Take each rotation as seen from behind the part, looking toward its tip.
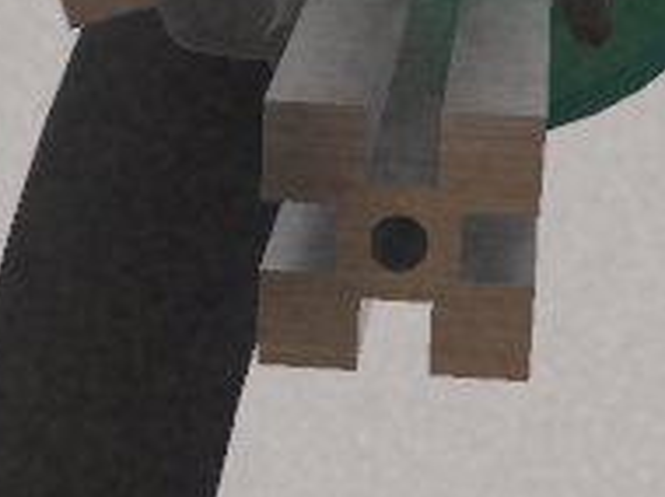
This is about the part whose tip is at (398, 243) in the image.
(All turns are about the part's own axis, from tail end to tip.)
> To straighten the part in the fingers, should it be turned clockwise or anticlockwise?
clockwise

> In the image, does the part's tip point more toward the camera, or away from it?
toward
